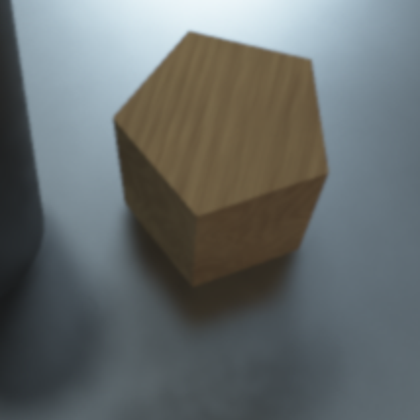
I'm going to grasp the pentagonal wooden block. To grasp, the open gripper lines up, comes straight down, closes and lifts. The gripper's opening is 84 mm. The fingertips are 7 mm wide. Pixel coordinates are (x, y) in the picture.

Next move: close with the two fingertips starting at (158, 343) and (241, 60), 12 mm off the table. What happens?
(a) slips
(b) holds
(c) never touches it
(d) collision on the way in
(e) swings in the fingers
b
